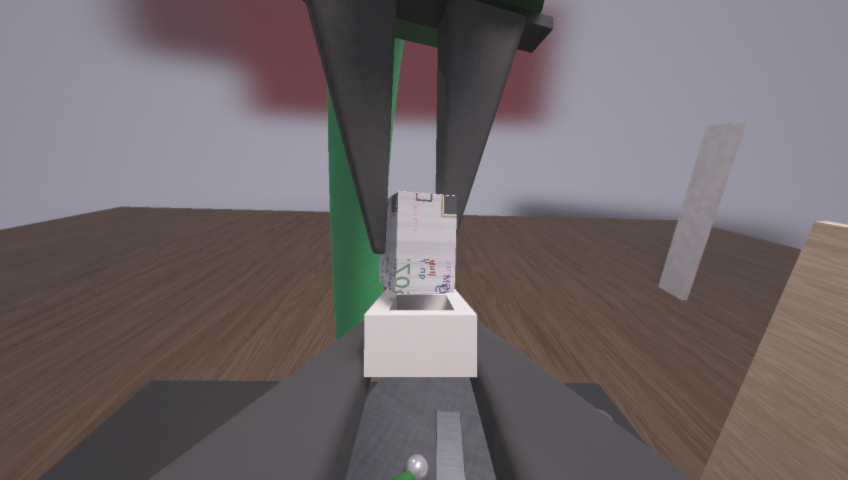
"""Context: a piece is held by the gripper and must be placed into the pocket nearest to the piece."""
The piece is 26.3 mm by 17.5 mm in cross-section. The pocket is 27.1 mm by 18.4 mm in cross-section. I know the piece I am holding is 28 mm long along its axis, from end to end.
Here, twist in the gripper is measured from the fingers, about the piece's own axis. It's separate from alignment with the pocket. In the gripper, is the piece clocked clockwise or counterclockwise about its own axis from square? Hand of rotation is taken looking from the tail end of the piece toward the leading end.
Counterclockwise
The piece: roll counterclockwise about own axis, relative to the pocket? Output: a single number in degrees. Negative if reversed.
18
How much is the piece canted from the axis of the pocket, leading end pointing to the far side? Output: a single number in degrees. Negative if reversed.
1
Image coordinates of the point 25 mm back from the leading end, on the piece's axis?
(415, 209)
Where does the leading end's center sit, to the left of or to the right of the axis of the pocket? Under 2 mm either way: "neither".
Left
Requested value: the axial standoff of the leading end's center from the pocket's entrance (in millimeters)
4.8 mm
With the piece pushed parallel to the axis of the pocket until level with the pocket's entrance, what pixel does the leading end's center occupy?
(412, 301)
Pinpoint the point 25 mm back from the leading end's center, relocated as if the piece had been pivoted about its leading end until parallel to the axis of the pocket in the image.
(412, 209)
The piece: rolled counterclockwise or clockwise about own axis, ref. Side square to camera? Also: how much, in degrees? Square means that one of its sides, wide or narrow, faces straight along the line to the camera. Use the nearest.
Counterclockwise, 16 degrees
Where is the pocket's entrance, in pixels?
(421, 301)
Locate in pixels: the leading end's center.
(412, 286)
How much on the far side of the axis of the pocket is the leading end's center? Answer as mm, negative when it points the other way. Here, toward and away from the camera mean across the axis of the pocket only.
-0.1
